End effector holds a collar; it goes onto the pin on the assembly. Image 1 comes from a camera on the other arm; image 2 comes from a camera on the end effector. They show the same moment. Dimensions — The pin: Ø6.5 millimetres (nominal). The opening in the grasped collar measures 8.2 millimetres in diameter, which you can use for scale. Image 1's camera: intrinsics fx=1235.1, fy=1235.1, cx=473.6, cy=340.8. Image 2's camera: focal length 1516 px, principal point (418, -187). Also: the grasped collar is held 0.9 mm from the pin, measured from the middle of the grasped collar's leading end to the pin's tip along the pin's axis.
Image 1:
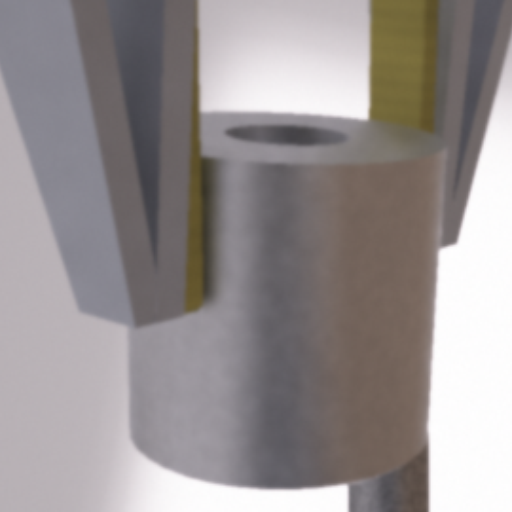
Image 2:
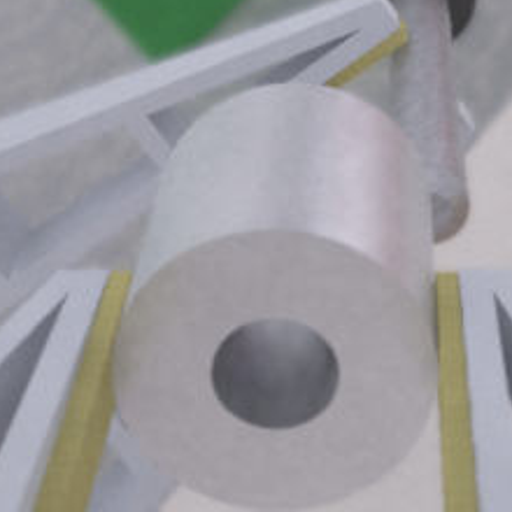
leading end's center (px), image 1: (281, 429)
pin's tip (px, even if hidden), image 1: (387, 407)
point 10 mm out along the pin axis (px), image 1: (384, 280)
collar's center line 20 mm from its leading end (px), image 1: (287, 146)
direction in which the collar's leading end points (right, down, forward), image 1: [-0.07, 0.95, 0.31]
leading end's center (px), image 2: (295, 204)
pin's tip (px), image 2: (429, 214)
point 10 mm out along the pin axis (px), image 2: (432, 277)
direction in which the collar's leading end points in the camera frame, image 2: [-0.02, -0.27, 0.96]
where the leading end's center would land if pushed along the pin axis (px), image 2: (296, 199)
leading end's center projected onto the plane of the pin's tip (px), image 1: (282, 442)
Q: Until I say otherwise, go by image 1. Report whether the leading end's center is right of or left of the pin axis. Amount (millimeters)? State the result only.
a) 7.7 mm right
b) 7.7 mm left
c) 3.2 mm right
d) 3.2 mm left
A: b
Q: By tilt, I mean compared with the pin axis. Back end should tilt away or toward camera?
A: away
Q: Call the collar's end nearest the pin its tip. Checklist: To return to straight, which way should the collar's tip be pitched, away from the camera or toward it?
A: The tip should be pitched 3° toward the camera.
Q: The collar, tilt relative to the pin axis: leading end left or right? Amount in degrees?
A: left, 4°
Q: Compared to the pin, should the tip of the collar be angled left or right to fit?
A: Right.
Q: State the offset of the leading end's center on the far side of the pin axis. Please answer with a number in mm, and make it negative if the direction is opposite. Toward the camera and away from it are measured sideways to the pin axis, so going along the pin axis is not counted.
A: -6.8
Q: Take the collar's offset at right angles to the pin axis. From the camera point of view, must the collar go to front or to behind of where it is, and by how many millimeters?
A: To behind, 6.8 mm
